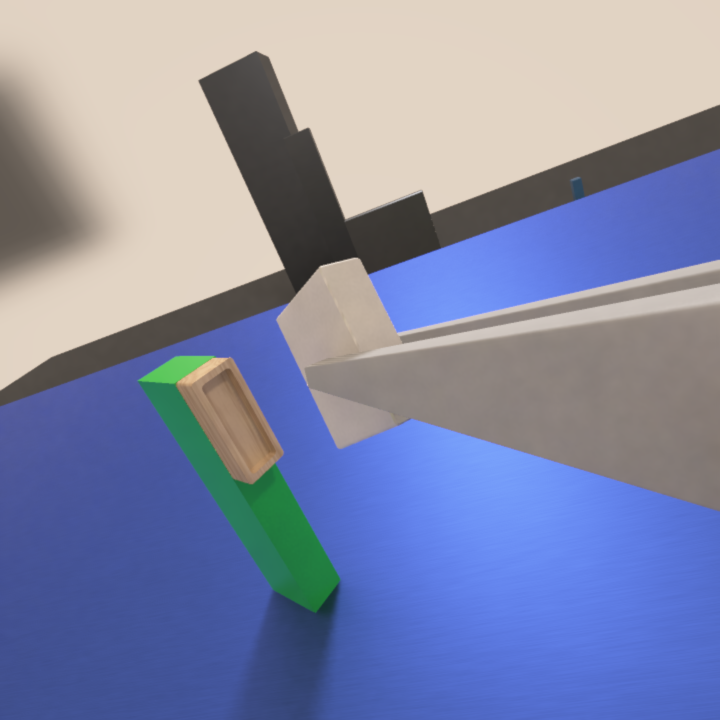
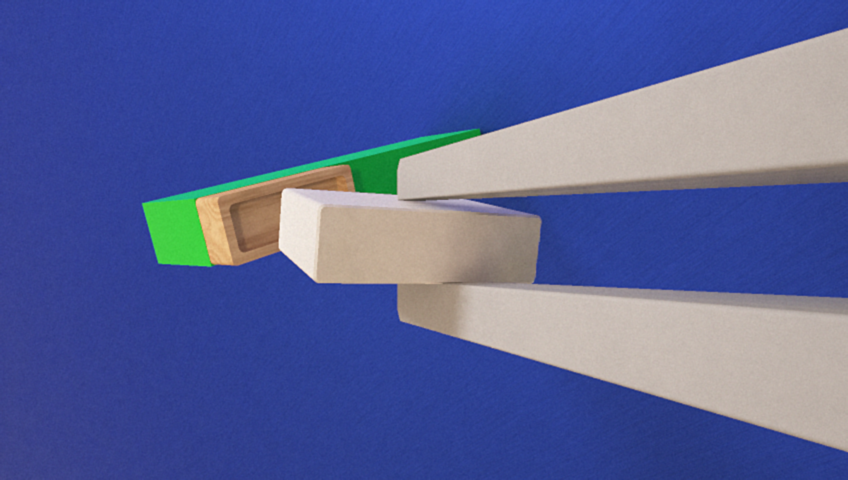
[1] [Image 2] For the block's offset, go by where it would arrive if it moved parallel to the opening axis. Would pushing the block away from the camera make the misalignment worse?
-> No

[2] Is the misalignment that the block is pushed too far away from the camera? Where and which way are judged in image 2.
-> No

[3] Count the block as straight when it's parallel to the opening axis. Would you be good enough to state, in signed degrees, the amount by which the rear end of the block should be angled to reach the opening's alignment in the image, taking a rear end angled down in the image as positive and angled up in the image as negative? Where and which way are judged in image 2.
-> -8°

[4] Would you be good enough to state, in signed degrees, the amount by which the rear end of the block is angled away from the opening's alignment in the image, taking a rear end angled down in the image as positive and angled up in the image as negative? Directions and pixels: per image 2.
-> +8°

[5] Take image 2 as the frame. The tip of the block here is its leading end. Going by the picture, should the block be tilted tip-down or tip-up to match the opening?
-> tip-down

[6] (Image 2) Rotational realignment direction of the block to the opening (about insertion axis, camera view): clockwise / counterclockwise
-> counterclockwise

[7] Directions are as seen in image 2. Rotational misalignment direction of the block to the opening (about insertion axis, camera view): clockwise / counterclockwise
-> clockwise

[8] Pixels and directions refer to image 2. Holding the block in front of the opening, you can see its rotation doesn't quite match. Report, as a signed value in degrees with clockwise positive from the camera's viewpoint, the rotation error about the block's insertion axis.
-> +15 degrees

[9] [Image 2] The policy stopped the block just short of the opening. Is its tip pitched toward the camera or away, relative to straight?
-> Its tip is pitched away from the camera.

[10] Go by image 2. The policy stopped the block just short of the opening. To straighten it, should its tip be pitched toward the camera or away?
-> Its tip should be pitched toward the camera.

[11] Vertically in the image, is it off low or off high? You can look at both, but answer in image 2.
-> Low

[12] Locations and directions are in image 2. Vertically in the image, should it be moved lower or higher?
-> Higher
